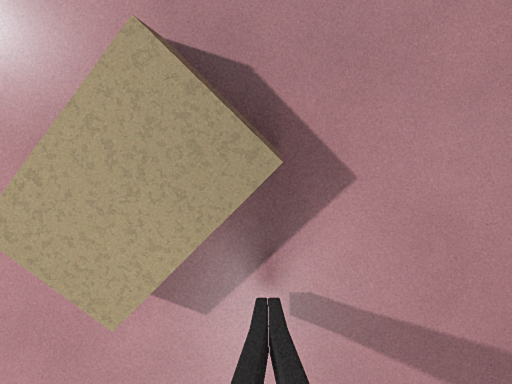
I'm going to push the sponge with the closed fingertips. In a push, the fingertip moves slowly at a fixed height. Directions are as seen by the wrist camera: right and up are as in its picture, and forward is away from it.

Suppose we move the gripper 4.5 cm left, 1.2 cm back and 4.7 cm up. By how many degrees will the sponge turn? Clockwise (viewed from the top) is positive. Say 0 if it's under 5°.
0
